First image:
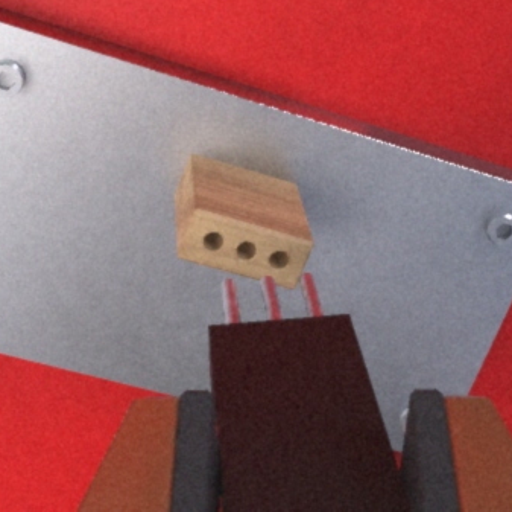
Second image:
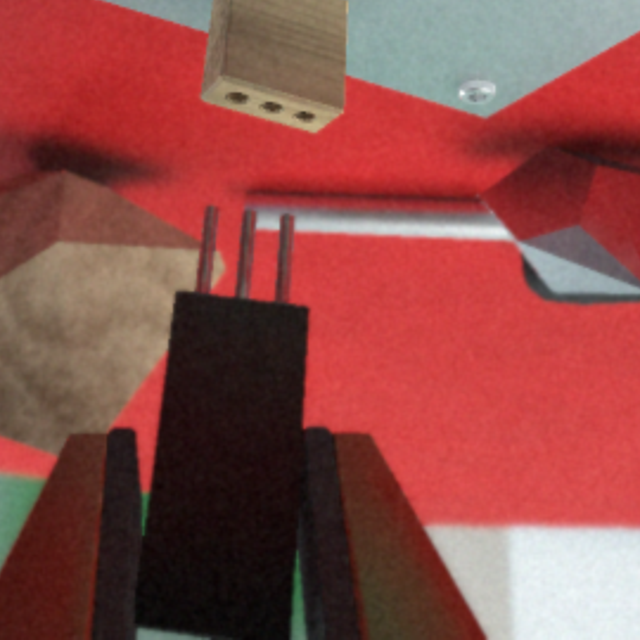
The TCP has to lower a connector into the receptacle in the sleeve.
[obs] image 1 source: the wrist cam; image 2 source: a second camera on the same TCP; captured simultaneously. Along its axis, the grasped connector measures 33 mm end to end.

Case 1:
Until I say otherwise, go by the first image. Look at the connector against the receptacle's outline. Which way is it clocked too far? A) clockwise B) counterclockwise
B

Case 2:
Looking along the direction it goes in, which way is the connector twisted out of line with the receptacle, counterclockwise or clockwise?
It's twisted 21.7° counterclockwise out of line.

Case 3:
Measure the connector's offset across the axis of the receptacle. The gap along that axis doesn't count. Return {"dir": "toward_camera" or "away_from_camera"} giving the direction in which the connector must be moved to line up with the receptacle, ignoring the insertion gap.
{"dir": "away_from_camera"}

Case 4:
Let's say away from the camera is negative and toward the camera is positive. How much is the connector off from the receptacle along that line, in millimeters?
+2.4 mm

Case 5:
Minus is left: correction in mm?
-1.4 mm

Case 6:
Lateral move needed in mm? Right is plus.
-1.4 mm

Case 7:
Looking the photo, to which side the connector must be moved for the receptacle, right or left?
Left
